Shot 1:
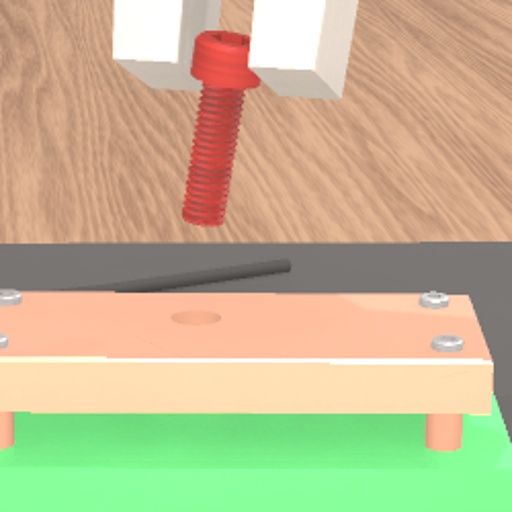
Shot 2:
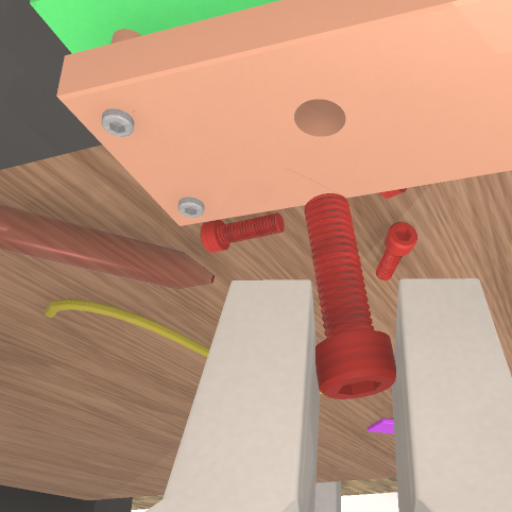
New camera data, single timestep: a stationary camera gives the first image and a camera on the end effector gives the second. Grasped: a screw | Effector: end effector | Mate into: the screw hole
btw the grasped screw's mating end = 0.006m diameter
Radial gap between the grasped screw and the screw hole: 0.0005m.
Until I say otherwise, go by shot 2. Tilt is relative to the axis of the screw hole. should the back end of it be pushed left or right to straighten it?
left

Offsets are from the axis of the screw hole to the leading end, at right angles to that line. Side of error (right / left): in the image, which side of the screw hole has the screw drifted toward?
Right
